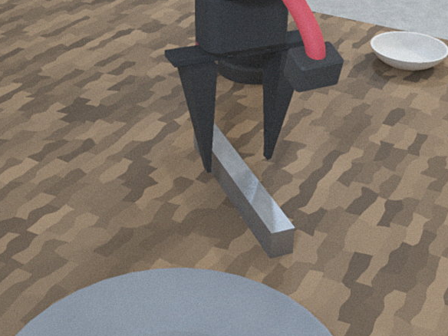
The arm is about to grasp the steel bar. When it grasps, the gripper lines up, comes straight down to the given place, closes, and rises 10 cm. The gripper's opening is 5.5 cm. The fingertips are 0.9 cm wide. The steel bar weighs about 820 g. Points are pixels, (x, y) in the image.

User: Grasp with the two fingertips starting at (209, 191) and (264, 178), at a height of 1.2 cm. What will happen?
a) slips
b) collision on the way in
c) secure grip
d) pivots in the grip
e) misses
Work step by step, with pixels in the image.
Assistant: Way in: clear.
The fingers overlap it by 1.4 cm from their tips.
Width at the pads: 2.1 cm
Once gripped, the pads press on it head-on.
Weight: about 820 g
Center of mass: (238, 182), 0.2 cm horizontally from the middle of where it's gripped
The pads can hold that.
Answer: c
